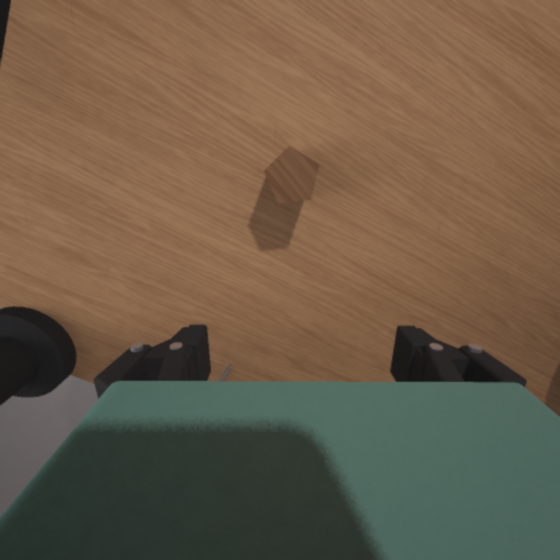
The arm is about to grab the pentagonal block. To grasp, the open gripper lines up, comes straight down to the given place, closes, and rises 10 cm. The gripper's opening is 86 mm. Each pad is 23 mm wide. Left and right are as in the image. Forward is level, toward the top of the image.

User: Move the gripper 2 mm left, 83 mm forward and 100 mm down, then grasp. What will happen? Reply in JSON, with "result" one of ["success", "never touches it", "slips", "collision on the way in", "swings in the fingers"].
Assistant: {"result": "success"}

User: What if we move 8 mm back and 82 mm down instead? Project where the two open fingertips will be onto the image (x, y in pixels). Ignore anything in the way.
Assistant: (236, 296) and (350, 297)

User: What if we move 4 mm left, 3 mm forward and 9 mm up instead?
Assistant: (194, 355) and (393, 356)

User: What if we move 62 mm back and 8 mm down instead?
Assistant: (221, 434) and (373, 434)

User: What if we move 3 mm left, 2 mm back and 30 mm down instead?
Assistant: (217, 322) and (368, 323)
